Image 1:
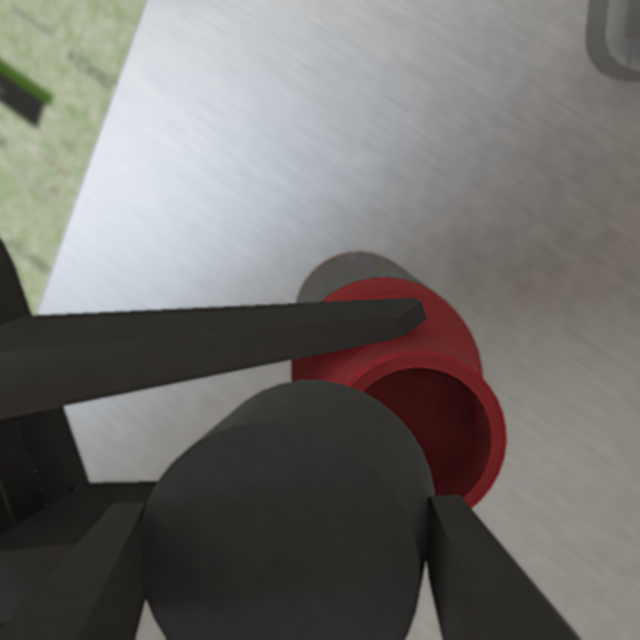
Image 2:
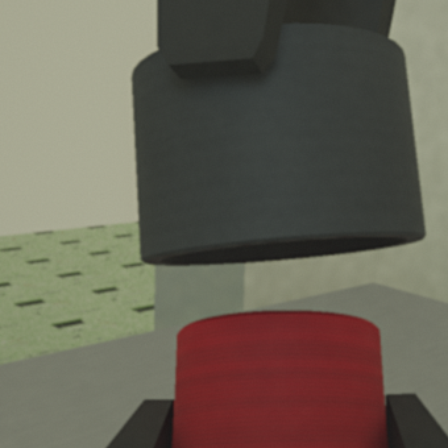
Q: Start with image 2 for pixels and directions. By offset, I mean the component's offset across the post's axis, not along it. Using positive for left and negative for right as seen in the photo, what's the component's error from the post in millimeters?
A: -0.8 mm
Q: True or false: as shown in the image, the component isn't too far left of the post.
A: True
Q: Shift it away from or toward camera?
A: Away
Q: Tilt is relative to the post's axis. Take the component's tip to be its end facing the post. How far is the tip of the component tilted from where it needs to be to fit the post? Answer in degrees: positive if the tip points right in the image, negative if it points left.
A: +4°
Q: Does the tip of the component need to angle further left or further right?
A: Further left
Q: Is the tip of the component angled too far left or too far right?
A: Too far right
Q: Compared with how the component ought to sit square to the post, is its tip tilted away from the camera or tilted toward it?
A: Away from the camera
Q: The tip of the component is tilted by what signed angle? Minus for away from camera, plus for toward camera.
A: -13°
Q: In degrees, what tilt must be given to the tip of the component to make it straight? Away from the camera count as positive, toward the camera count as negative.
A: -13°
